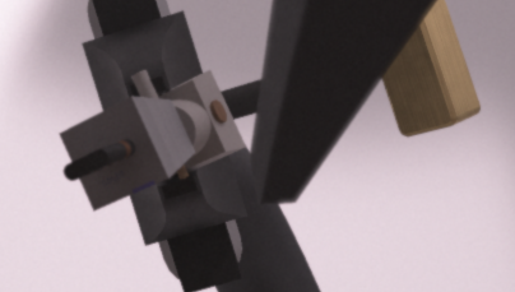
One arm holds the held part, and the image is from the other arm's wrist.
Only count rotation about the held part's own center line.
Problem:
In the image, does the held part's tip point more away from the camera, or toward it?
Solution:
toward

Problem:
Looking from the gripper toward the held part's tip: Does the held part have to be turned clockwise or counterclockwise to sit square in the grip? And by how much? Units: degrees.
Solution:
8.0° counterclockwise

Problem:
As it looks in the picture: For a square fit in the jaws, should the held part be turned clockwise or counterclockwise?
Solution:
clockwise
